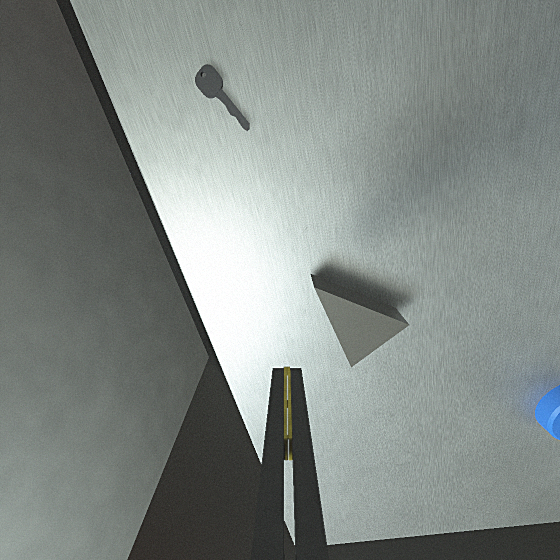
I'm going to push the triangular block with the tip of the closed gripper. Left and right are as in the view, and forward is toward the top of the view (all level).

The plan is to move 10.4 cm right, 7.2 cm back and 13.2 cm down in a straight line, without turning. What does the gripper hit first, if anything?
The triangular block
